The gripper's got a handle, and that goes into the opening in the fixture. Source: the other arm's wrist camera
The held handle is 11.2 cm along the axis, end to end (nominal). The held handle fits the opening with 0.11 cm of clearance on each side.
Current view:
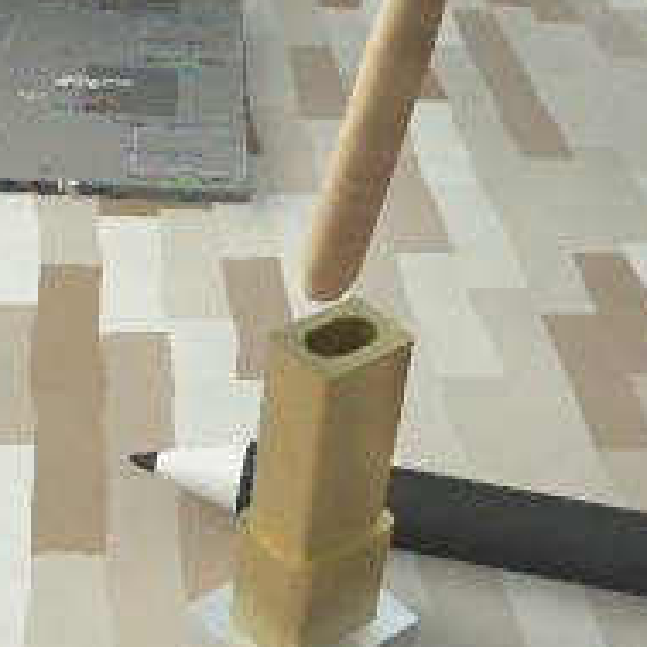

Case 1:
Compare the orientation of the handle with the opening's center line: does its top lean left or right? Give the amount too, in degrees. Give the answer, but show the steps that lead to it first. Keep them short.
Lower end at [320, 297]
30 mm back along its center line: [388, 84]
If it were straight, that would be at [346, 97]
The difference has a component of 41.1 px right
At about 7.92 px/mm, that's 41.1 / 7.92 = 5.2 mm
Its top leans asin(5.2 / 30) = 10° that way, so its lower end points left
Answer: Right, 10°
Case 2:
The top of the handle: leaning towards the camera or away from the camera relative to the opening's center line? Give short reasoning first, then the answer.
If it were straight, the handle would be seen about 56° from end-on
It's seen about 73° from end-on
Its top leans 73 - 56 = 17° away from the camera, so its lower end points towards the camera
Answer: Away
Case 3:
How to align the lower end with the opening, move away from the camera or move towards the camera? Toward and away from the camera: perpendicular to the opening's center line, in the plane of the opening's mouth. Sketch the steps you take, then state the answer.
Lower end at [320, 297], opening at [341, 336]
Gap along the axis ≈ 7.7 mm
Pushed straight in, it lands at [314, 342]
Its miss has a component of 9.3 px towards the camera
Scale that way ≈ 4.12 px/mm
Offset = 9.3 / 4.12 = 2.3 mm
Answer: Away
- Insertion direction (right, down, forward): [-0.06, 0.75, 0.65]
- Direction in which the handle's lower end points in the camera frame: [-0.27, 0.87, 0.41]
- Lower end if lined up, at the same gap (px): [347, 291]
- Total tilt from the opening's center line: 19°
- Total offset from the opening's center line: 4.3 mm
